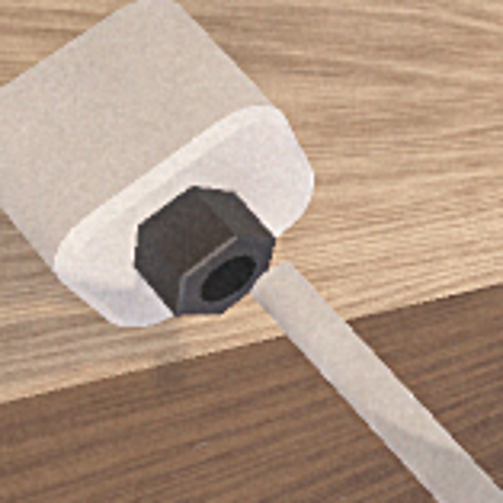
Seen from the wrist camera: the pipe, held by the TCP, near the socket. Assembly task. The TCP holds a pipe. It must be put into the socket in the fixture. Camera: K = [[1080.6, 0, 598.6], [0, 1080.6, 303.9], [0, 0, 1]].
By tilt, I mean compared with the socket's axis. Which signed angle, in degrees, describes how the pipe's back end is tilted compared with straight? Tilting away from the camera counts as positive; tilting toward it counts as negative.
+5°

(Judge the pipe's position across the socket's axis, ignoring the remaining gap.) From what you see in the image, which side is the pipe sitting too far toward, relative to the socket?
The right

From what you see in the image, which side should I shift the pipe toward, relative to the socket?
The left

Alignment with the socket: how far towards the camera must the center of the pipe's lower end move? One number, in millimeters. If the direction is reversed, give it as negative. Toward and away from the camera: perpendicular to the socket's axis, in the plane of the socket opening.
1

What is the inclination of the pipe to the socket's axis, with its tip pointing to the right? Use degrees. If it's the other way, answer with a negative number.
-1

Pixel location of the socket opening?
(228, 278)

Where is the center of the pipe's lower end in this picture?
(272, 280)

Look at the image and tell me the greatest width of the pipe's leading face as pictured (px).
51

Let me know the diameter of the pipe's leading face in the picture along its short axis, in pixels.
19

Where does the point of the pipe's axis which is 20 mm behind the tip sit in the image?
(365, 382)

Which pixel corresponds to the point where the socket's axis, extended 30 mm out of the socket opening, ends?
(362, 434)

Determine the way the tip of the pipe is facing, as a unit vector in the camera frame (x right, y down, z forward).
[-0.69, -0.70, 0.18]

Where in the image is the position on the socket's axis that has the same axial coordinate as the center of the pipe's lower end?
(244, 298)

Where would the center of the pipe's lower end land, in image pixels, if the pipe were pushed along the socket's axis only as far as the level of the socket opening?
(255, 261)

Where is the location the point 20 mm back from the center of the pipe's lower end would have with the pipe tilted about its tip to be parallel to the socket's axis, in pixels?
(361, 381)
